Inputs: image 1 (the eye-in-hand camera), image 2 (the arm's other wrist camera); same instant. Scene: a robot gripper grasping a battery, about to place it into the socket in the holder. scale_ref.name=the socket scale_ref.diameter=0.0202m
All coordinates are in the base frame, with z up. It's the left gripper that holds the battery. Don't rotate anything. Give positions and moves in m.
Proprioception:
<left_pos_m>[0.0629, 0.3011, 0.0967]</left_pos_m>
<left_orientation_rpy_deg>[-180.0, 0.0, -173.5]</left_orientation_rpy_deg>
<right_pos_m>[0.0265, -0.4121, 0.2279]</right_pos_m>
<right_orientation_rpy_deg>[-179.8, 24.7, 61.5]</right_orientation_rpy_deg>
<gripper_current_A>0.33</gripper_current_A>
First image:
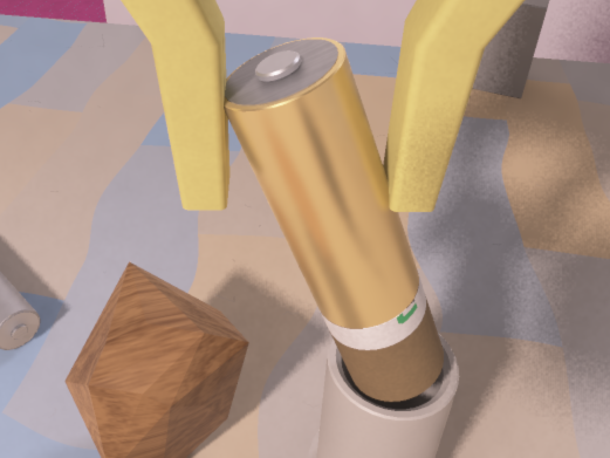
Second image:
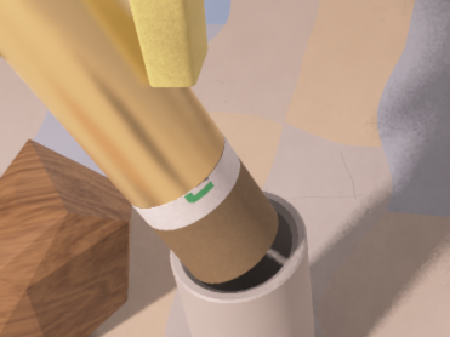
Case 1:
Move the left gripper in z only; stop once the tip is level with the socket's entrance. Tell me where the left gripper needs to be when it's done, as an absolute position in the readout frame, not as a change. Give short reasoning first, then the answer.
Now at [0.0629, 0.3011, 0.0967]
Move by [0.0000, 0.0000, -0.0032]
x: 0.0629 + 0.0000 = 0.0629
y: 0.3011 + 0.0000 = 0.3011
z: 0.0967 - 0.0032 = 0.0935
Answer: [0.0629, 0.3011, 0.0935]
